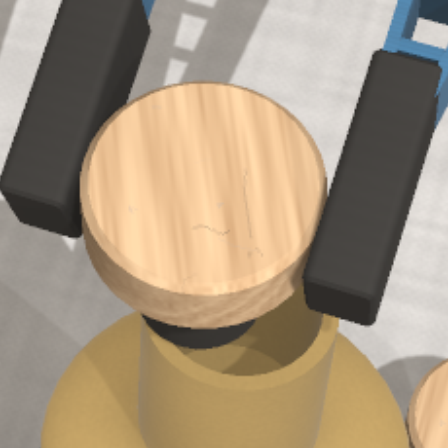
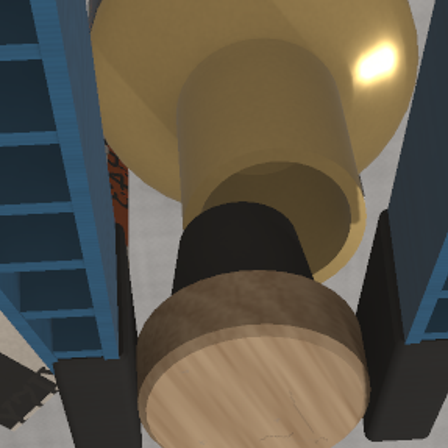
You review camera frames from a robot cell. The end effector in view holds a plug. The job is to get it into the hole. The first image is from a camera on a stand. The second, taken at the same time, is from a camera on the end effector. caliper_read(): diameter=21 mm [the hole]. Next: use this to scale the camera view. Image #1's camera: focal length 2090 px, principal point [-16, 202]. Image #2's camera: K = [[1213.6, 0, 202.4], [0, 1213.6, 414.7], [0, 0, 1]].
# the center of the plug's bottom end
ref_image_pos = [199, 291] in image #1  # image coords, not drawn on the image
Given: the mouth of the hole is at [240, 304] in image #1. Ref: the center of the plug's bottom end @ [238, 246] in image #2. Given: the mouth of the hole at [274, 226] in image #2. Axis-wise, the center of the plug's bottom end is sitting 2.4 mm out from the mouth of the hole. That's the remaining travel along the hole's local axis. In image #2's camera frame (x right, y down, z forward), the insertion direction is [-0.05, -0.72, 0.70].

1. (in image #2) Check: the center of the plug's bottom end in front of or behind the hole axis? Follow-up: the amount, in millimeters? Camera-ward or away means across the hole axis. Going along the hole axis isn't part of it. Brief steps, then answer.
Image #2: leading end at [238, 246], hole at [274, 226]
Image #1: leading end at [199, 291], hole at [240, 304]
Let g be the gap along the axis, d the offset away from image #2's camera, and s the offset to the right in image #2
s ≈ -5.3 mm
In image #2 it looks 1.9 mm out along the axis: 0.61 g + 0.79 d + 0.02 s = 1.9
In image #1 it looks 1.1 mm out along the axis: 0.54 g - 0.84 d - 0.09 s = 1.1
Solving: g = 2.3 mm, d = 0.7 mm
So: behind, 0.7 mm
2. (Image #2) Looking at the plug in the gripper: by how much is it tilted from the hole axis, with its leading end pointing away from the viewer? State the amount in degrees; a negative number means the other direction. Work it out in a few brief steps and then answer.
Leading end at [238, 246]
20 mm back along its center line: [249, 357]
If it were straight, that would be at [249, 345]
The difference has a component of 12.3 px away from the viewer
At about 5.82 px/mm, that's 12.3 / 5.82 = 2.1 mm
Its tail end leans asin(2.1 / 20) = 6° that way, so its leading end points toward the viewer
So: -6
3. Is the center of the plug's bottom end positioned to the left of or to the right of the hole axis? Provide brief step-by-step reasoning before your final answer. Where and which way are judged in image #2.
Leading end at [238, 246], hole at [274, 226]
Gap along the axis ≈ 2.4 mm
Pushed straight in, it lands at [237, 235]
Its miss has a component of 38.5 px to the left
Scale that way ≈ 7.3 px/mm
Offset = 38.5 / 7.3 = 5.3 mm
So: left
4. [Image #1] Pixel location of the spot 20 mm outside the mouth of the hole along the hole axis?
[250, 215]
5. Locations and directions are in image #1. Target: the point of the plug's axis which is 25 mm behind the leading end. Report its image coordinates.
[202, 194]
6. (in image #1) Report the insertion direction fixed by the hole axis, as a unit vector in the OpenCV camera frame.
[0.04, 0.57, 0.82]
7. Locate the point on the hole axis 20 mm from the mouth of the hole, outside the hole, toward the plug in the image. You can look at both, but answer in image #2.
[288, 323]
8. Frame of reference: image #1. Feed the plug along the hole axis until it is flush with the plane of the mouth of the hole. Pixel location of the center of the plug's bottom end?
[198, 301]
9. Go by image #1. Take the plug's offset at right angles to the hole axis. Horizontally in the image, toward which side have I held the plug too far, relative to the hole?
The left.
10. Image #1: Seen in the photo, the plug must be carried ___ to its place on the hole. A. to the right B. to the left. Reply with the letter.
A
